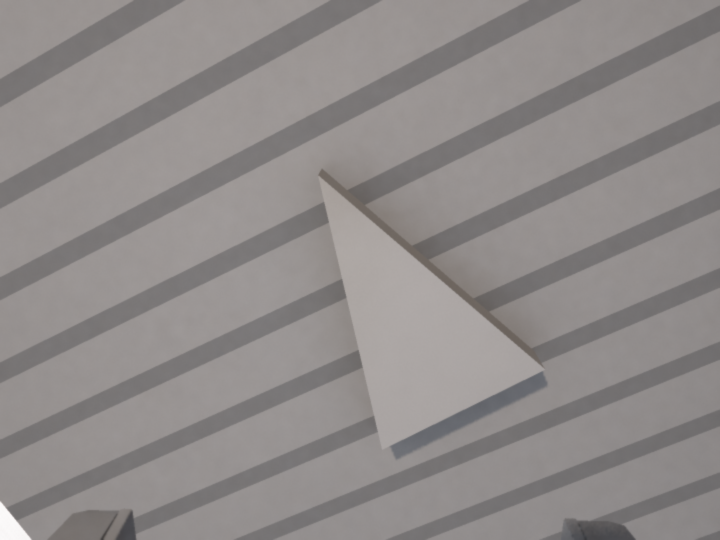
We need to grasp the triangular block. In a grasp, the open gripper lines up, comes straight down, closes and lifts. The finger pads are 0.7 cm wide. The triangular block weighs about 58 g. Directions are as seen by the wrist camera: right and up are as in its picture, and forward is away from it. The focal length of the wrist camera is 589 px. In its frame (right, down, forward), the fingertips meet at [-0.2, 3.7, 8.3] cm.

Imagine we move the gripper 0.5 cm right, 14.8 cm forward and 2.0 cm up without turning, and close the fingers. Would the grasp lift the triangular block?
No.

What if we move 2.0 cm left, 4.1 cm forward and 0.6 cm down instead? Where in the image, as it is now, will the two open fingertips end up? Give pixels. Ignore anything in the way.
[114, 469] and [397, 475]
